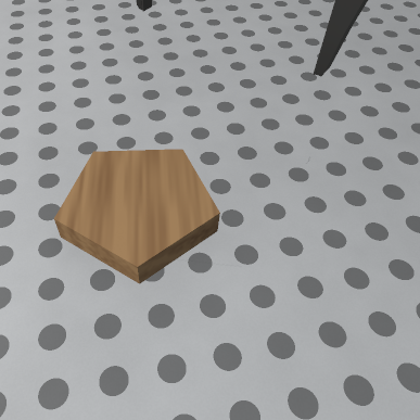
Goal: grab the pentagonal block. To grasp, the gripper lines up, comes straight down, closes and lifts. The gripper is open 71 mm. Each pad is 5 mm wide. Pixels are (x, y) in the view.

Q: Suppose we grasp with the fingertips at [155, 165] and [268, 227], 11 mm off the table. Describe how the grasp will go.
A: A finger hits the pentagonal block on the way in.
